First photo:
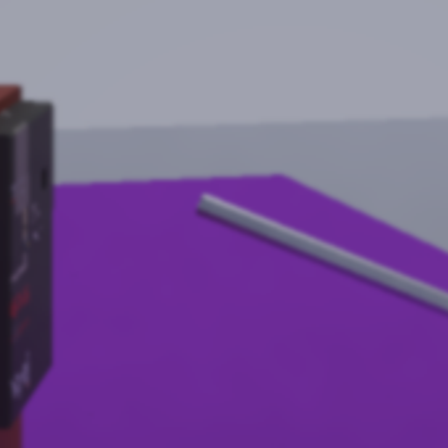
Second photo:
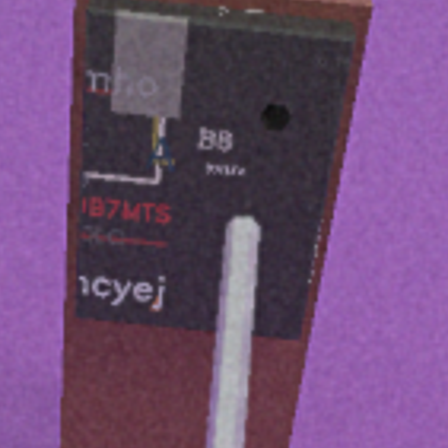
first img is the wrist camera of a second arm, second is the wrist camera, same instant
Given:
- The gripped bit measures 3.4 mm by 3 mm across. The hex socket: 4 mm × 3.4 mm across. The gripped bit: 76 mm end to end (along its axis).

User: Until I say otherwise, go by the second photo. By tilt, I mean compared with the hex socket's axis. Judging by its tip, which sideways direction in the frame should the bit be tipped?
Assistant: Left
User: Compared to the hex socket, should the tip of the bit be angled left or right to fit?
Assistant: Left.
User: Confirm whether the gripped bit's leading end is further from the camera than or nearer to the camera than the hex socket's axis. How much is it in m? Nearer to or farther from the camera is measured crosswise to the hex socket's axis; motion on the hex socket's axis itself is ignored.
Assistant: 0.001 m further
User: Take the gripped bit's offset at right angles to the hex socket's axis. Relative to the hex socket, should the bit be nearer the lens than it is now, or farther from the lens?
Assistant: Nearer
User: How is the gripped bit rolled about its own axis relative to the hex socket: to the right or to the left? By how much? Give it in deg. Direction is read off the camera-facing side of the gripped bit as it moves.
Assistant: Hard to tell from this view: probably between 27° left and 2° right. A closer look or another angle would help.
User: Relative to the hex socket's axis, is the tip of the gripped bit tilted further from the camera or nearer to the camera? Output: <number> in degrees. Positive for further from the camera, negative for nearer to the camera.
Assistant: -19
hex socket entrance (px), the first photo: [44, 179]
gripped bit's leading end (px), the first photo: [199, 203]
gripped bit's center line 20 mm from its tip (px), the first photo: [321, 253]
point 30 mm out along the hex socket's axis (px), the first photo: [237, 189]
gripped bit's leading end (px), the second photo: [243, 225]
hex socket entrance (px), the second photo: [275, 117]
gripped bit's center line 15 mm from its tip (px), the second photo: [233, 340]
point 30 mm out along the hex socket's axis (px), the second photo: [280, 238]
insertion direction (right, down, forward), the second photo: [0.04, -0.59, 0.81]
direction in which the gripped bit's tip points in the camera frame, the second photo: [0.09, -0.82, 0.56]
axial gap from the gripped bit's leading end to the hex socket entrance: 0.025 m
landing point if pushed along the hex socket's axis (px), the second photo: [244, 128]
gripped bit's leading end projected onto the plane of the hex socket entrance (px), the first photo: [39, 195]
